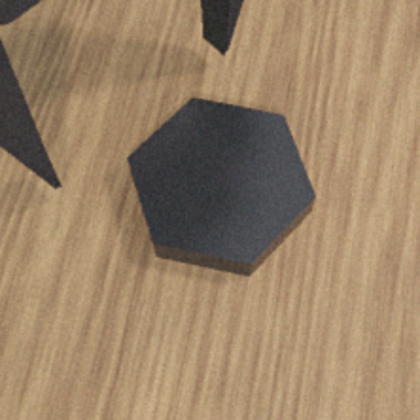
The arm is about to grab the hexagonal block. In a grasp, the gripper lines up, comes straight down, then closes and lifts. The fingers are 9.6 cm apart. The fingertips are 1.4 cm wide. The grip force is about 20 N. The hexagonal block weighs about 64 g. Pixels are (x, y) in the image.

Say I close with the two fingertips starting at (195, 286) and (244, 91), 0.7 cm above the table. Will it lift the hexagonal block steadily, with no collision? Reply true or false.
true
